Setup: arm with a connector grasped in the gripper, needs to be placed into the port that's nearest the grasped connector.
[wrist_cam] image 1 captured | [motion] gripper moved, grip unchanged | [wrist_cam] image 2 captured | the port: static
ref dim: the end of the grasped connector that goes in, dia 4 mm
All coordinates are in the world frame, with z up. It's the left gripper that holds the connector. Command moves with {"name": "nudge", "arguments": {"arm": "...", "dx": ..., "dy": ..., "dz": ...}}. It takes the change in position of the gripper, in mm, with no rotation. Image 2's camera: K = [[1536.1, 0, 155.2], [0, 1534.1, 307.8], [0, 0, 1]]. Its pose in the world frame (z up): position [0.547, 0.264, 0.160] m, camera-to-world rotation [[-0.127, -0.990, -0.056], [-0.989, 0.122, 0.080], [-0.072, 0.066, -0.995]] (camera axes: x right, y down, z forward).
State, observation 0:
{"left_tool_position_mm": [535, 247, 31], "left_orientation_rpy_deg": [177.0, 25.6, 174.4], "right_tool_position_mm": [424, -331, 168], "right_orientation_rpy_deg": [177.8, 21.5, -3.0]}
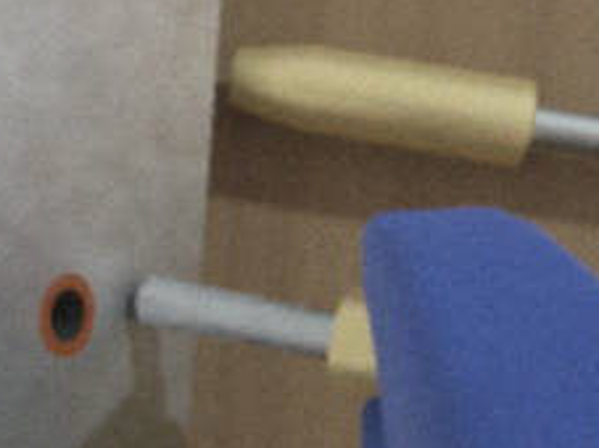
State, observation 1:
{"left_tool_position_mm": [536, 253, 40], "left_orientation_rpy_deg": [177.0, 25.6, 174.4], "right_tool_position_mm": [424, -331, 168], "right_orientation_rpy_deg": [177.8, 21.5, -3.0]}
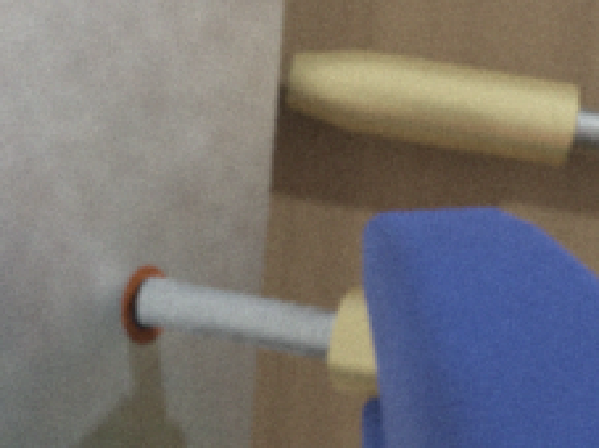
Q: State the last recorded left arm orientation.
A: [177.0, 25.6, 174.4]
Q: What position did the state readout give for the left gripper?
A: [536, 253, 40]
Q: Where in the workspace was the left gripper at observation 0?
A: [535, 247, 31]
